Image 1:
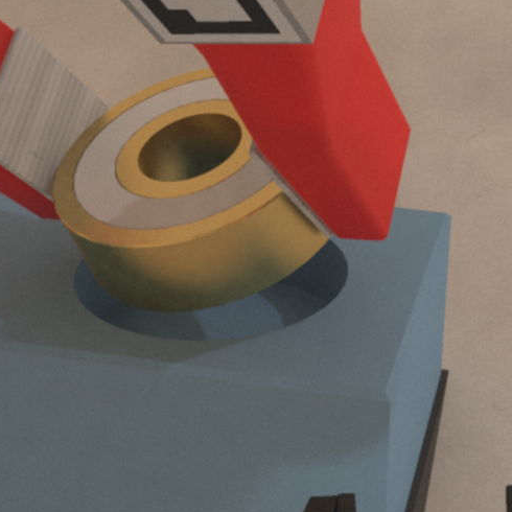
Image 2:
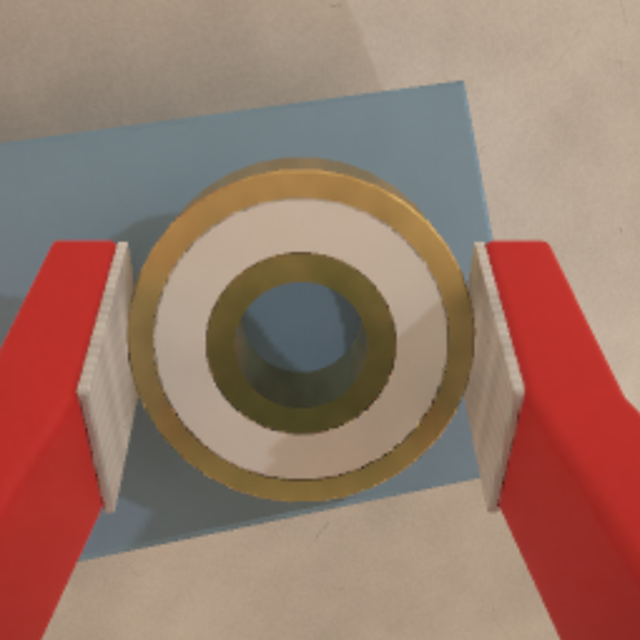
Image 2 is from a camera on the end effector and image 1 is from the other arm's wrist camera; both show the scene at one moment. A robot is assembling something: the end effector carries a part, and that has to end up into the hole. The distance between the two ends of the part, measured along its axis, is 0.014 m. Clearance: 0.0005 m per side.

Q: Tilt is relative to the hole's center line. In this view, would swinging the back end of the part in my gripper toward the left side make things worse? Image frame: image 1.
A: Yes

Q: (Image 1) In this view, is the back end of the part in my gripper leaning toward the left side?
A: Yes

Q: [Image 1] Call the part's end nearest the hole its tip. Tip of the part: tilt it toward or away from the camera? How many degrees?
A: Toward, 14°

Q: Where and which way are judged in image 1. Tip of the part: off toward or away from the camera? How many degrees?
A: Away, 14°

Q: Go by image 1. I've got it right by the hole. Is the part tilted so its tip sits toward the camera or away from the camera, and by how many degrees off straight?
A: Tip away from the camera, 14°

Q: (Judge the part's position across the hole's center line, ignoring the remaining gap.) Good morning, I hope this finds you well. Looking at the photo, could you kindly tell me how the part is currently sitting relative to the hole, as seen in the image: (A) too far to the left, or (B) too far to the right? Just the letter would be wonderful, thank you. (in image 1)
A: B
